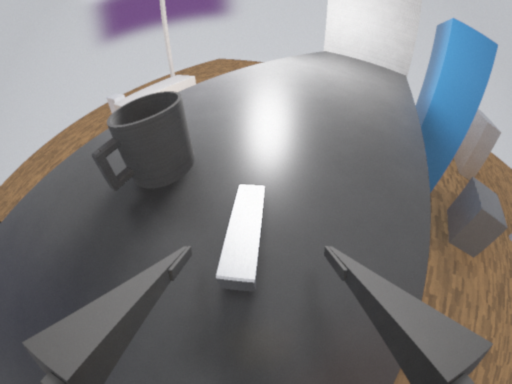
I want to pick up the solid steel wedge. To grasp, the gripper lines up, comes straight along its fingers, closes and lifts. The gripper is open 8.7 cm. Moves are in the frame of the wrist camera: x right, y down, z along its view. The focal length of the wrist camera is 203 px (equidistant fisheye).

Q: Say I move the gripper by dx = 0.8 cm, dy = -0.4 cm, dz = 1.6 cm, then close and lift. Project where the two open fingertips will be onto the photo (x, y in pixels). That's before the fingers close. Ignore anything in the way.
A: (208, 239) and (327, 239)

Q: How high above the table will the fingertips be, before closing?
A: 1.3 cm

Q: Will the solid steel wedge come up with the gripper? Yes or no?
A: Yes
